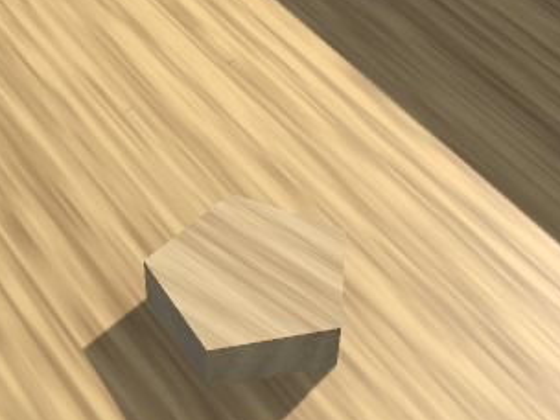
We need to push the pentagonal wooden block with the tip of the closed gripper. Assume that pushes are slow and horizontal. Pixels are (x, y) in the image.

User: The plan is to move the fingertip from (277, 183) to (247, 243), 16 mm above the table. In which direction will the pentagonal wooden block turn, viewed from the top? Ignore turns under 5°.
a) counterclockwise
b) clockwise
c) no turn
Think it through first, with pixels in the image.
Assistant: In the image, it goes mostly down.
The center of mass is at (253, 288). Projected to the push's height, it's at (253, 279).
The push's line passes left of the center of mass.
Pushing down, left of the center of mass, turns it counterclockwise.
Answer: a
